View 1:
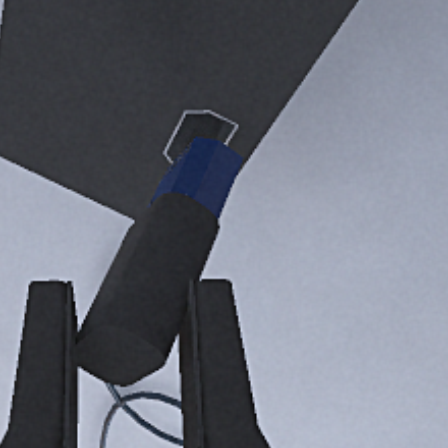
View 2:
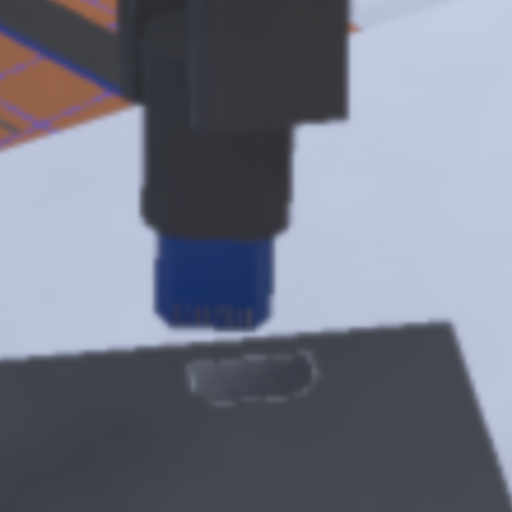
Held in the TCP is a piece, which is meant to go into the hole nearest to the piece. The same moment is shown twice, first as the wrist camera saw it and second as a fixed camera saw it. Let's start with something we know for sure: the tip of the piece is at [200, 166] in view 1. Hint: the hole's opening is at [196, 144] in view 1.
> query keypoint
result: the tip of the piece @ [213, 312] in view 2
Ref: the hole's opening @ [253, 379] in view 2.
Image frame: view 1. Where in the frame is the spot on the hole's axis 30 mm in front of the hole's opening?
[151, 263]
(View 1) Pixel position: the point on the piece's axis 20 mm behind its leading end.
[162, 251]
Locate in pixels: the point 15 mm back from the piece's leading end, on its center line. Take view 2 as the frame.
[216, 216]
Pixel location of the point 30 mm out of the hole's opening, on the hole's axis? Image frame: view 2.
[250, 182]
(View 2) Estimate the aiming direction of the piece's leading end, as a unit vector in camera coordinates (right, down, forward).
[-0.05, 0.75, 0.66]
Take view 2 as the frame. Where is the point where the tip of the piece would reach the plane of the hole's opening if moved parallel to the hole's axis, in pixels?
[215, 376]
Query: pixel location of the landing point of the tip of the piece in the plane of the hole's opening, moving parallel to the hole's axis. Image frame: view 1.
[213, 129]
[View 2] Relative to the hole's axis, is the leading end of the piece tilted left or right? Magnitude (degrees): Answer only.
2.4° left
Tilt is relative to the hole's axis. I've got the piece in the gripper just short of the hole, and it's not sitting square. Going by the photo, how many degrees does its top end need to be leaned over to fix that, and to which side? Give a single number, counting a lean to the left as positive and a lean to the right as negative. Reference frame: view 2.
2.4°
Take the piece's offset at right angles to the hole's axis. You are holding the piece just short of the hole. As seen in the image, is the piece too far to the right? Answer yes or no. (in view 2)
No
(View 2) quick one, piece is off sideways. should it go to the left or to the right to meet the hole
to the right
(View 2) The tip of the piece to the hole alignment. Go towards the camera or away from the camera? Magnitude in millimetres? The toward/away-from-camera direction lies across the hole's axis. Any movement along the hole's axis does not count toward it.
0.8 mm towards
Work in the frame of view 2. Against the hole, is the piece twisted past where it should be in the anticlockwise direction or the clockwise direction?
clockwise
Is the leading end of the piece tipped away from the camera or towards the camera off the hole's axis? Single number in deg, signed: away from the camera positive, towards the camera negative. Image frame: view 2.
+2.3
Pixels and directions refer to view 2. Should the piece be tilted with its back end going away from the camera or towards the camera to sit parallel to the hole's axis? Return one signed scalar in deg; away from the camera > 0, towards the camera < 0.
+2.3
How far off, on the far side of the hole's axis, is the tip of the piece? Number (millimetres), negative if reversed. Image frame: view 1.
-4.7
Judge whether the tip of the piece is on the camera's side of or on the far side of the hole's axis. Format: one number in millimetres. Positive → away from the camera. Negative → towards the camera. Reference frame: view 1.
-4.7
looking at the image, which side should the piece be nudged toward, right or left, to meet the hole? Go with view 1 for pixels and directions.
left
